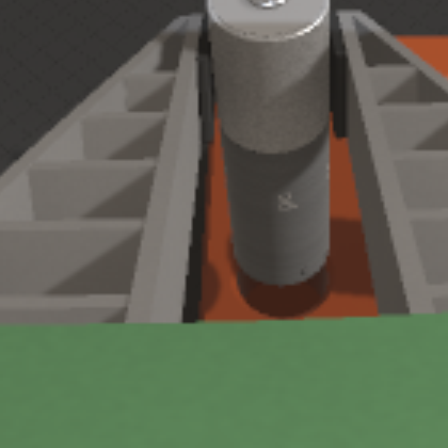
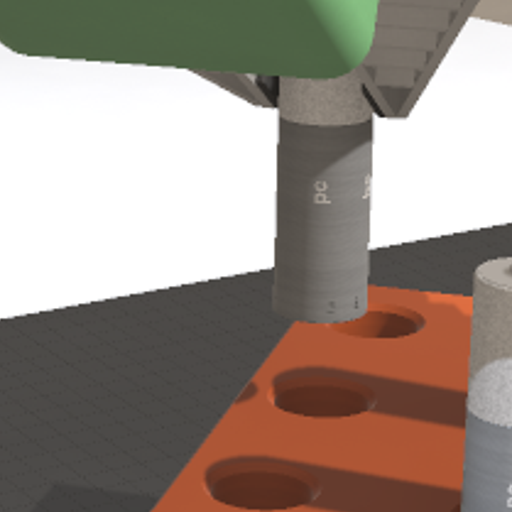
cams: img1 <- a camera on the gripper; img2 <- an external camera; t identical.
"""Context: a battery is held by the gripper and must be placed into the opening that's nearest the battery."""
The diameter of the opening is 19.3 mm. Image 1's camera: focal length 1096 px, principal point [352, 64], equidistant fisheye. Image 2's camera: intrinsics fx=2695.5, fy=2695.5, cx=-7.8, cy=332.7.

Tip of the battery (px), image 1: [281, 246]
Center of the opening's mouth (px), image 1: [282, 274]
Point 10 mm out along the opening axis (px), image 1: [281, 249]
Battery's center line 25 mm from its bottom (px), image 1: [276, 165]
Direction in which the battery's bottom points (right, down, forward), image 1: [-0.02, 0.69, 0.72]
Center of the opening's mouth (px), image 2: [322, 396]
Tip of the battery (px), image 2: [319, 310]
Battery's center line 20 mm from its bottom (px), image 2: [322, 212]
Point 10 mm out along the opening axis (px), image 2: [324, 350]
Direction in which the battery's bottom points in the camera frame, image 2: [0.01, 0.95, 0.32]
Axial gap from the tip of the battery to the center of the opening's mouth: 20.7 mm
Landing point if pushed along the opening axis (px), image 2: [316, 407]
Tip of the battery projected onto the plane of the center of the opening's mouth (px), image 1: [283, 299]
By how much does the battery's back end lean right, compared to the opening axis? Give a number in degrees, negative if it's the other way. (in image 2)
-0.3
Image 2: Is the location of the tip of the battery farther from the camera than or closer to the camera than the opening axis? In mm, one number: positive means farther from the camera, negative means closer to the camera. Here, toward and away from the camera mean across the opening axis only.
-5.9
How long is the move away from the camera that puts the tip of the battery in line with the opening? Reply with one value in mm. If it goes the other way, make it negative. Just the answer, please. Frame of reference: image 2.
5.9
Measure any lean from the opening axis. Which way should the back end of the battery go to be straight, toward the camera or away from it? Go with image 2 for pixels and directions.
Toward the camera, by 2.2°.
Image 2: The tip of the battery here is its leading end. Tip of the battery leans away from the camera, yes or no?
No
